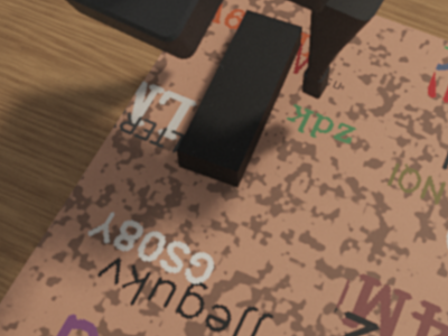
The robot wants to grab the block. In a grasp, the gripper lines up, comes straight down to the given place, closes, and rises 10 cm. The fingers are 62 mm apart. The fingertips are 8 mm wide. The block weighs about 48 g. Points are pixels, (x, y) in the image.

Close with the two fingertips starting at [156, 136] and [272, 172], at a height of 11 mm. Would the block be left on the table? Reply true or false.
false
